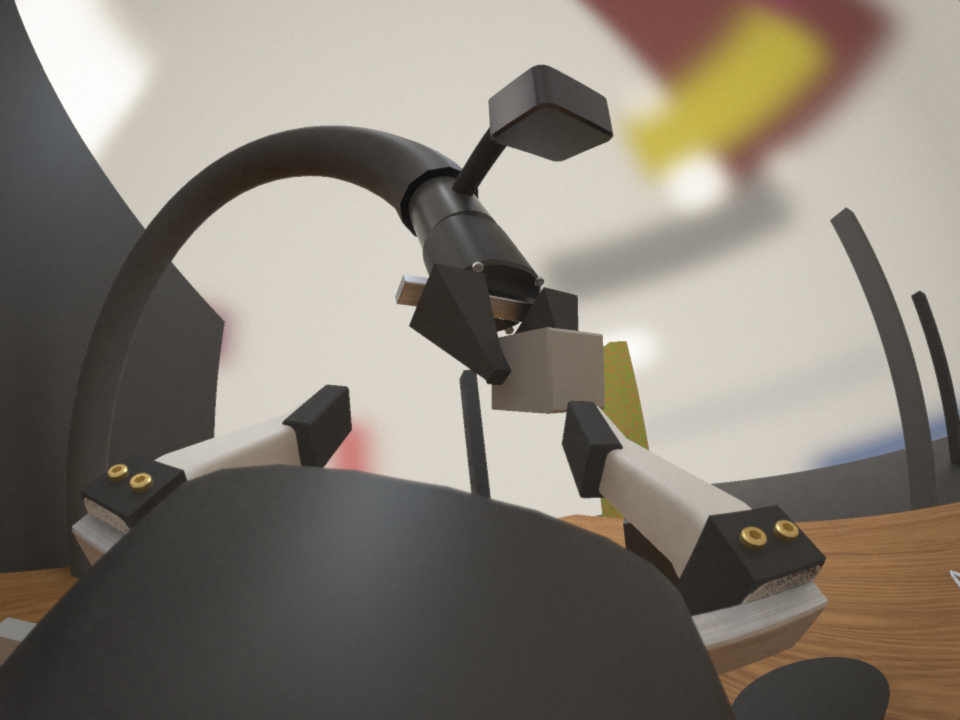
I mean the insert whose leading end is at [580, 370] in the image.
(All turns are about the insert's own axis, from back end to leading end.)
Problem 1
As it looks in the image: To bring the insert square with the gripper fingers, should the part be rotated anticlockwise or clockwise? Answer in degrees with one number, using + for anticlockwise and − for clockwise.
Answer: -2
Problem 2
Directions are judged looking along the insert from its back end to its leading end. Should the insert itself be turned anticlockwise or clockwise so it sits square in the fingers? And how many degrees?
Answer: 2° anticlockwise
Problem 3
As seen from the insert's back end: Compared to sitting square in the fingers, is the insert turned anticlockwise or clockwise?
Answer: clockwise
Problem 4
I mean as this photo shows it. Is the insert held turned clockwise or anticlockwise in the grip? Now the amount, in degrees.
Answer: 2° anticlockwise
